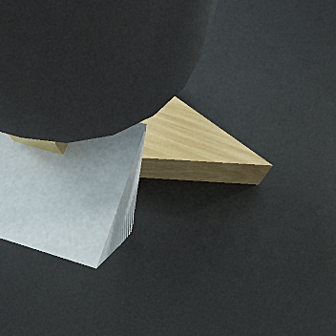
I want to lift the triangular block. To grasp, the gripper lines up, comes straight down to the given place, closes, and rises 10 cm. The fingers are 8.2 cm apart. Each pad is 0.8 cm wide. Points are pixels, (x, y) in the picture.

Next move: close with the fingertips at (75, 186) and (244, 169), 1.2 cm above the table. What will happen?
A finger hits the triangular block on the way in.
